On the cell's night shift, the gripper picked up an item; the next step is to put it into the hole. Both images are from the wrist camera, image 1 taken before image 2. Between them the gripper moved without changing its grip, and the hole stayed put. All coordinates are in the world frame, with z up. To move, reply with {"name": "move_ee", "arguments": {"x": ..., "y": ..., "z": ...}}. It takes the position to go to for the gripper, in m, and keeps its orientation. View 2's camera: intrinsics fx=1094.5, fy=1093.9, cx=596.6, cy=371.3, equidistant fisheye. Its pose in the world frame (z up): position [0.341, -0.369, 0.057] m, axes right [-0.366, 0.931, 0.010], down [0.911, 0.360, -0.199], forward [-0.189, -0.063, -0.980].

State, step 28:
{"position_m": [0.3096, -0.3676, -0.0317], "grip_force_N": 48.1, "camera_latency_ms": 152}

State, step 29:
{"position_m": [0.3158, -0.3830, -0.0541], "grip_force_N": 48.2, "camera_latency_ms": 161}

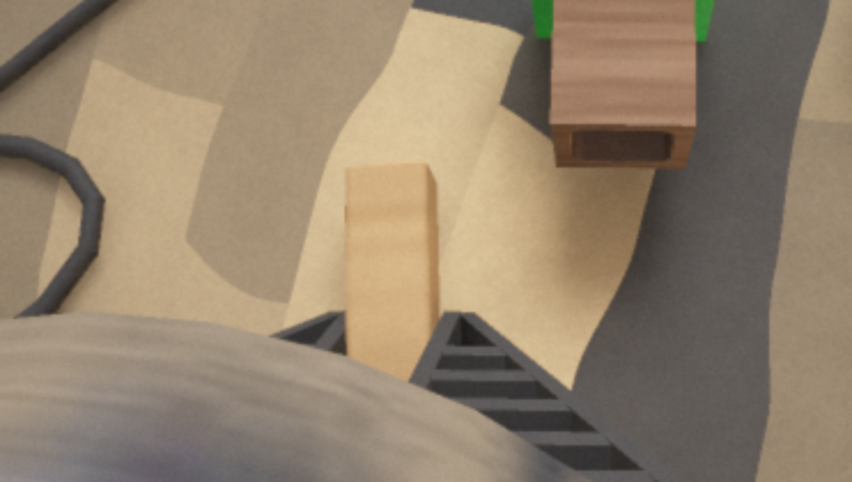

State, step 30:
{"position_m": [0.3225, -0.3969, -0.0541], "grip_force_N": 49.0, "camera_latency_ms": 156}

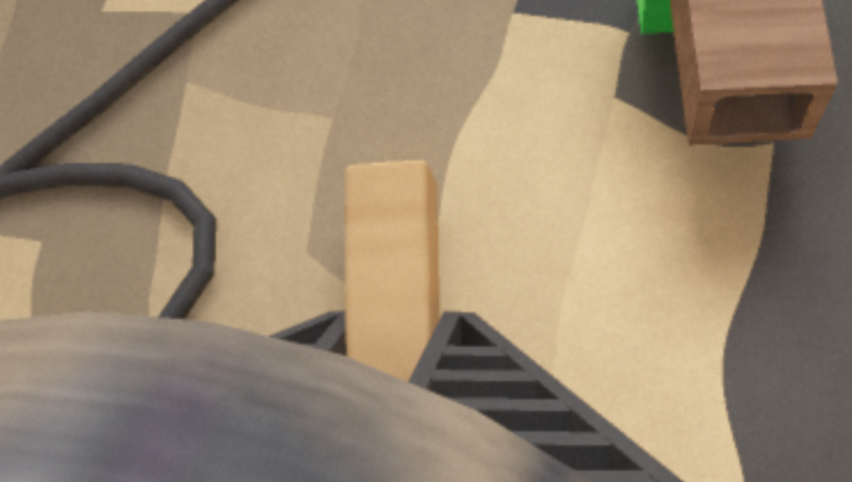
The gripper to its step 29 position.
{"name": "move_ee", "arguments": {"x": 0.3158, "y": -0.3830, "z": -0.0541}}

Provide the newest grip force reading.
49.0 N

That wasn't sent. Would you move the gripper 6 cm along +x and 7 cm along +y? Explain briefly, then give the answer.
Now at [0.3225, -0.3969, -0.0541]
Move by [0.0600, 0.0700, 0.0000]
x: 0.3225 + 0.0600 = 0.3825
y: -0.3969 + 0.0700 = -0.3269
z: -0.0541 + 0.0000 = -0.0541
=> {"name": "move_ee", "arguments": {"x": 0.3825, "y": -0.3269, "z": -0.0541}}
